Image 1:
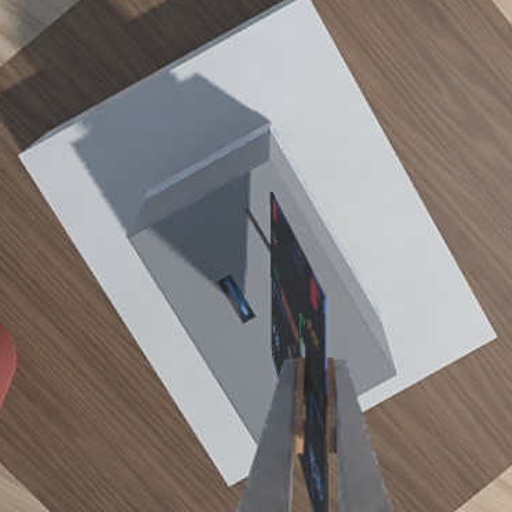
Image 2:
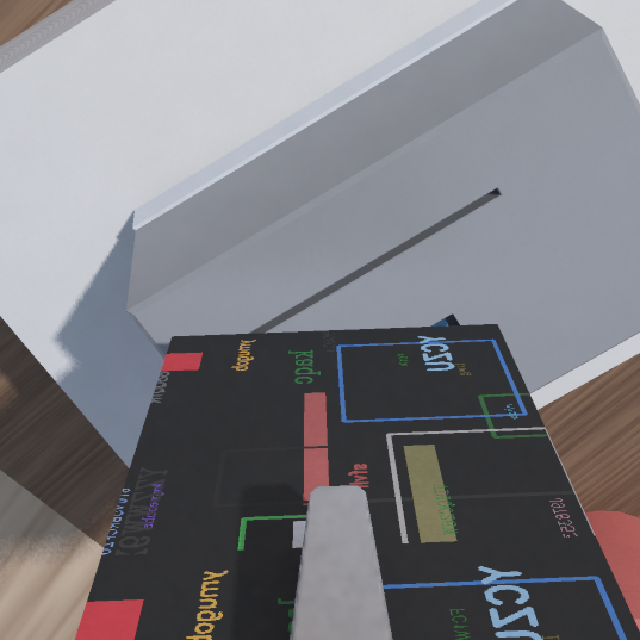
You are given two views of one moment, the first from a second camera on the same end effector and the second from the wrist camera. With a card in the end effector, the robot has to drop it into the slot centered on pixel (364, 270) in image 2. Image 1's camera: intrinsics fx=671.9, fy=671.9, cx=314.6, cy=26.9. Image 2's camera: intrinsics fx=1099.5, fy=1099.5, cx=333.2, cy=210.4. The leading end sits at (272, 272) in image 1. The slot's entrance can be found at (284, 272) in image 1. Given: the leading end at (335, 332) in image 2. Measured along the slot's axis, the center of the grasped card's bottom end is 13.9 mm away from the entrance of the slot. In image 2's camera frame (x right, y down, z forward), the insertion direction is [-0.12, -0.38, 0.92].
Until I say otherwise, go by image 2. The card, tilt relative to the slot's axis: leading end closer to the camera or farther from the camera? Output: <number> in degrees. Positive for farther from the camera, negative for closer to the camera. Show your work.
Leading end at (335, 332)
50 mm back along its center line: (344, 482)
If it were straight, that would be at (383, 526)
The difference has a component of 49.6 px closer to the camera
At about 6.58 px/mm, that's 49.6 / 6.58 = 7.5 mm
Its rear end leans asin(7.5 / 50) = 9° that way, so its leading end points farther from the camera
So: 9
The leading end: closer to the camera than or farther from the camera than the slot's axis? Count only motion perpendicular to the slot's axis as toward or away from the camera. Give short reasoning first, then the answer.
Image 2: leading end at (335, 332), slot at (364, 270)
Image 1: leading end at (272, 272), slot at (284, 272)
Let g be the gap along the axis, d the offset away from image 2's camera, and s the offset to the right in image 2
s ≈ -7.8 mm
In image 2 it looks 8.1 mm out along the axis: 0.45 g + 0.89 d + 0.04 s = 8.1
In image 1 it looks -4.0 mm across the axis (right is positive): -0.98 d + 0.21 s = -4.0
Solving: g = 13.9 mm, d = 2.4 mm
So: farther
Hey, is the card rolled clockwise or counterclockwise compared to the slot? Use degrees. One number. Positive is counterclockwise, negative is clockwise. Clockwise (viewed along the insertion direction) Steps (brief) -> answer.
Across its leading end, its midline runs from (180, 338) to (488, 326)
Matched to the slot, that would run from (205, 406) to (469, 255)
So it's rolled about 29° clockwise
So: -29
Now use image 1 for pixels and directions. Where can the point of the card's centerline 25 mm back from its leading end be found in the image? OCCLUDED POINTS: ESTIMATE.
(282, 304)
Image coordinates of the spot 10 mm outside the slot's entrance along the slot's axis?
(284, 286)
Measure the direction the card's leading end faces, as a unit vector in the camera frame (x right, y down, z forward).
[-0.19, -0.01, 0.98]
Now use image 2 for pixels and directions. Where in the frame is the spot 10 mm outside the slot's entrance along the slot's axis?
(373, 296)
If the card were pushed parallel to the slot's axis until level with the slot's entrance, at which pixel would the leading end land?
(325, 294)
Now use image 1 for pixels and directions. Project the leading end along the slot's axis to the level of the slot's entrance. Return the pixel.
(272, 254)
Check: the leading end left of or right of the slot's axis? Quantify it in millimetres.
4.1 mm left
